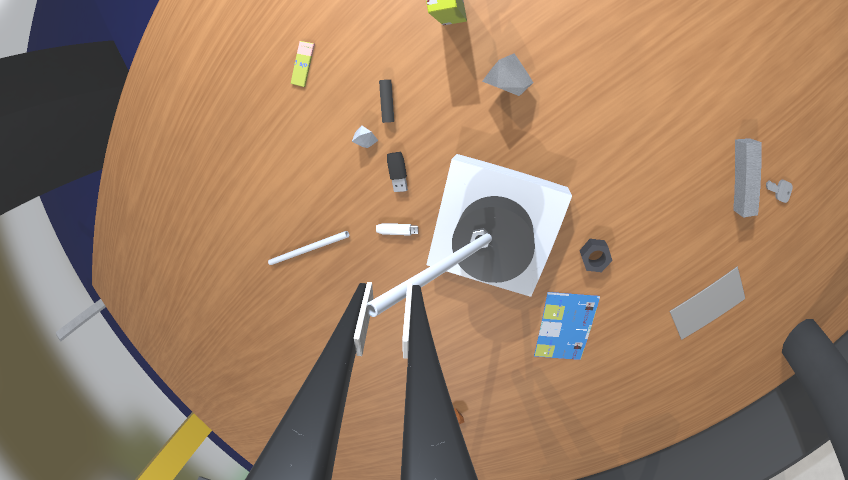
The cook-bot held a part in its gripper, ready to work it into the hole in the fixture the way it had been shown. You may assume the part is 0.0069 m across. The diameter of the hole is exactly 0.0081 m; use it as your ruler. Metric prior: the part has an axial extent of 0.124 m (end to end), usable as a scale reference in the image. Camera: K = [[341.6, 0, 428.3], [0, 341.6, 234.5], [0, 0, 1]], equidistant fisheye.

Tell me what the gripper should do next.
Tilt the part's tail end 20 degrees right and 4 degrees away from the camera, pivoting on its tip. Move the part 5 mm left and 4 mm away from the camera. Then slide it straight in.
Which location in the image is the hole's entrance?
(480,239)
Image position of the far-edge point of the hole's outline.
(479,244)
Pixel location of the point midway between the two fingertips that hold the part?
(390,291)
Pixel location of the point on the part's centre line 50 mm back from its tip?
(453,259)
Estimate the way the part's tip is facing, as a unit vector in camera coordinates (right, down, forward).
[0.55, -0.25, 0.80]
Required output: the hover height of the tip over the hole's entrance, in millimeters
3 mm
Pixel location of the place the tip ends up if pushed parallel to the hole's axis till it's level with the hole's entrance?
(487,236)
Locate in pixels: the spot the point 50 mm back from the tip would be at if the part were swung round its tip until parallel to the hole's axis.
(480,272)
